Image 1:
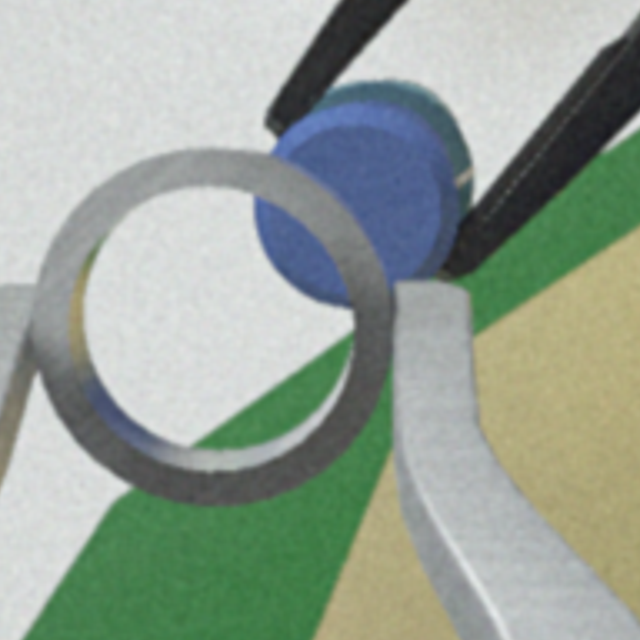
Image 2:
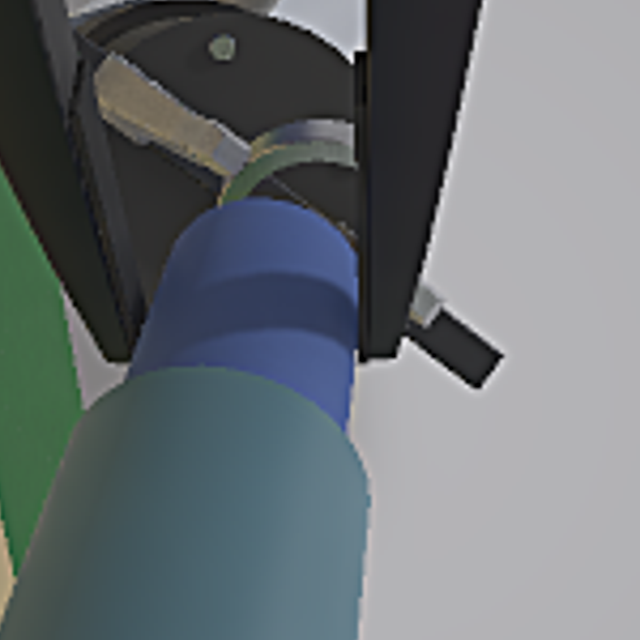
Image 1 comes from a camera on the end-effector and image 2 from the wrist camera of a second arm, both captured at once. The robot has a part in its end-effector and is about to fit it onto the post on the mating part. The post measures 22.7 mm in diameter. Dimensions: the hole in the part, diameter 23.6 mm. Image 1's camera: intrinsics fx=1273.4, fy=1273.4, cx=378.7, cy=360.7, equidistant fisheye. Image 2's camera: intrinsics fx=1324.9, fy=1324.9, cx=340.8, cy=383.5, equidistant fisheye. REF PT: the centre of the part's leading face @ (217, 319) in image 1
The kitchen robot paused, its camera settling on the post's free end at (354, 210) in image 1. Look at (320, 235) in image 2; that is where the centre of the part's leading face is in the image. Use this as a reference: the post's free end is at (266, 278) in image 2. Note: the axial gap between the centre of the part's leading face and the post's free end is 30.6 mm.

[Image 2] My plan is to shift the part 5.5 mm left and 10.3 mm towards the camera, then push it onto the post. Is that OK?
Yes. It's already straight, so go ahead.
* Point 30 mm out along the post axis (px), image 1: (332, 246)
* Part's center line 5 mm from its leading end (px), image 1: (210, 329)
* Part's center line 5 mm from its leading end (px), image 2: (323, 217)
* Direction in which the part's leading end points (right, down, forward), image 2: [-0.05, 0.61, -0.79]
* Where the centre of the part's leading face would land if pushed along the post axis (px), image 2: (297, 359)
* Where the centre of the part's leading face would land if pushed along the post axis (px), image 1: (264, 267)
